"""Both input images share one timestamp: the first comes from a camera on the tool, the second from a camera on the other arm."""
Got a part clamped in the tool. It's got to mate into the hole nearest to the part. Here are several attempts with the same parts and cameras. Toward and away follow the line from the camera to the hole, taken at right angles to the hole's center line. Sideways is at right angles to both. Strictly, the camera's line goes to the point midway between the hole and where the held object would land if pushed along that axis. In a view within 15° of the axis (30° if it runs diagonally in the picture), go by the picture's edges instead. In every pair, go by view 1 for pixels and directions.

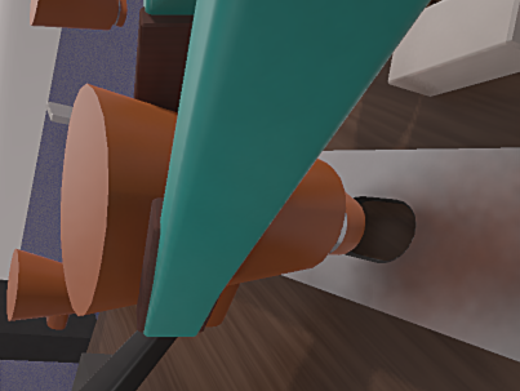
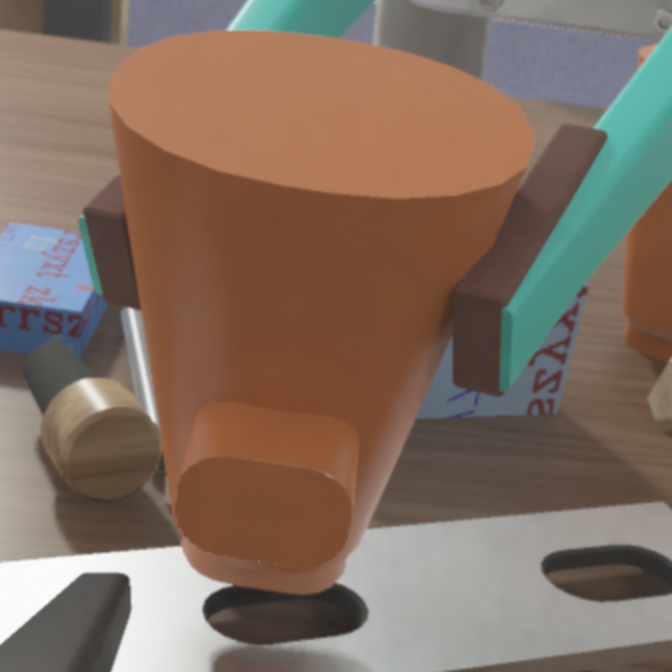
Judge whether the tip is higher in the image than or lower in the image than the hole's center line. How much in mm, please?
higher, 2 mm
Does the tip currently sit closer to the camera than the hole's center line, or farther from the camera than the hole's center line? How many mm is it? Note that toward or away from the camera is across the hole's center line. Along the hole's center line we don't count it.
farther, 4 mm
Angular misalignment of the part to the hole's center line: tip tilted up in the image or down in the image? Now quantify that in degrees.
up, 6°
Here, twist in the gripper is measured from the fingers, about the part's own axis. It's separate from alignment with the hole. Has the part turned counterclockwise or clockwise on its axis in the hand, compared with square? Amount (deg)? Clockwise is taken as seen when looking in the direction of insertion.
counterclockwise, 22°
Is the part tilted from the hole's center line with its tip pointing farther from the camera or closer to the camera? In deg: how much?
closer, 2°

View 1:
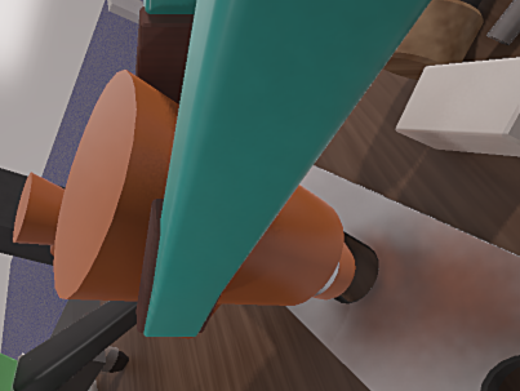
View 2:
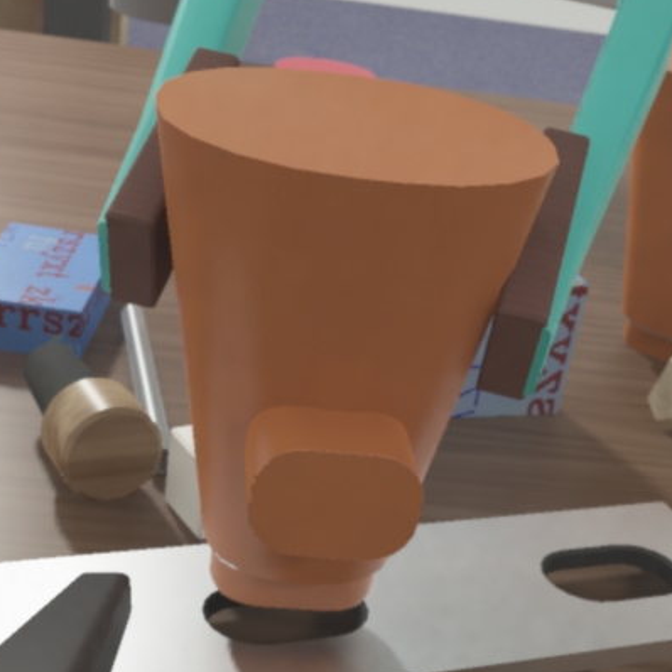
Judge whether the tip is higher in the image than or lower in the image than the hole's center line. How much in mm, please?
0 mm
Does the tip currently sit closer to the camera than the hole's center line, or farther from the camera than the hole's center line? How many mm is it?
0 mm
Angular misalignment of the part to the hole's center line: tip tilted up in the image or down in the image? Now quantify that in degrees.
0°
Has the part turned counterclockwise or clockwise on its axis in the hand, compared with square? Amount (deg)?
counterclockwise, 16°
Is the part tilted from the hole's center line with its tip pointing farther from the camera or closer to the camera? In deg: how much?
0°

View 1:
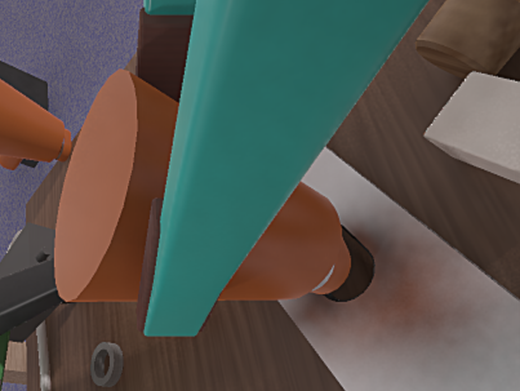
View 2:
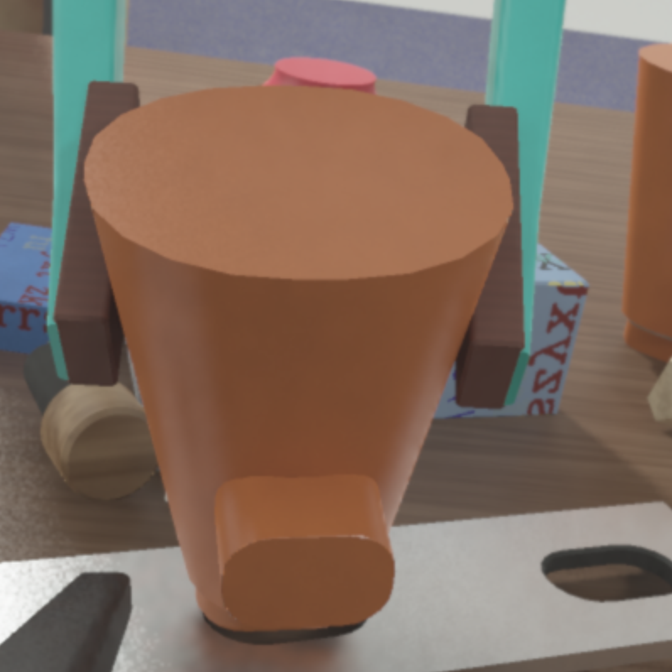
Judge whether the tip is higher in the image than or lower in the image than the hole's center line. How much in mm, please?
higher, 1 mm
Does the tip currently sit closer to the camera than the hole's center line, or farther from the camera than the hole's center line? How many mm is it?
farther, 2 mm
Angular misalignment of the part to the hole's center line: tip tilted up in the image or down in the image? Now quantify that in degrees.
up, 4°
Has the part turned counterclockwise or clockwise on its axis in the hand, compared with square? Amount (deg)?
counterclockwise, 7°
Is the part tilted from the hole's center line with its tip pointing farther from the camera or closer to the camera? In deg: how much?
closer, 10°

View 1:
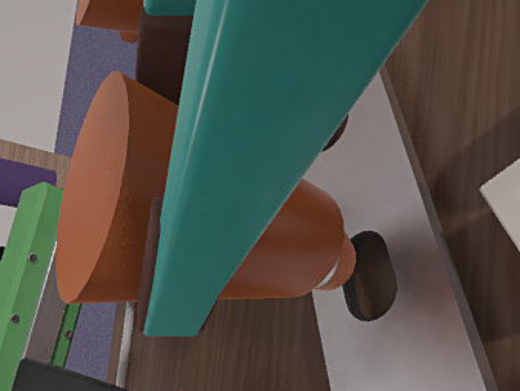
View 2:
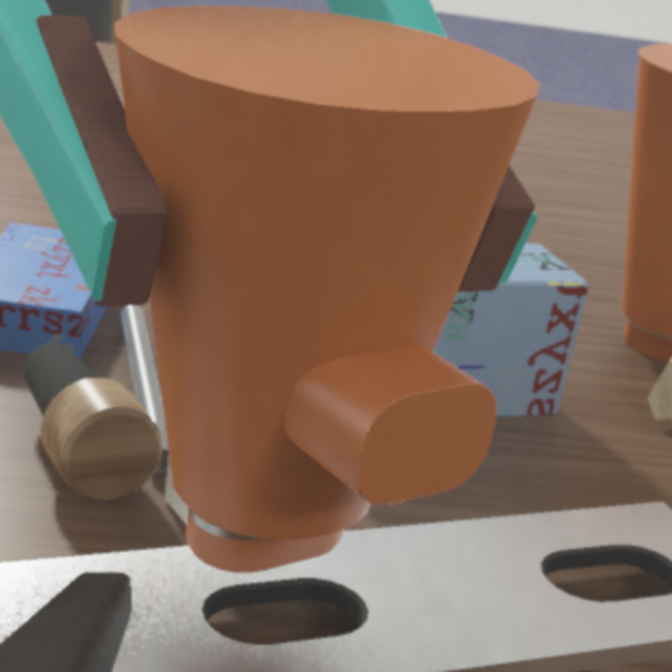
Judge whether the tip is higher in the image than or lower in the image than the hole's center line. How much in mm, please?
higher, 4 mm
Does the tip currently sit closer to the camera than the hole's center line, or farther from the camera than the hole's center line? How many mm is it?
farther, 3 mm
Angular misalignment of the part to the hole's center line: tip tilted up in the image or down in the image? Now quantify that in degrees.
0°
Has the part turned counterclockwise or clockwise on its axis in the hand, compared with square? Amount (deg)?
counterclockwise, 10°
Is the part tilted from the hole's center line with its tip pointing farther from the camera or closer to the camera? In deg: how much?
0°
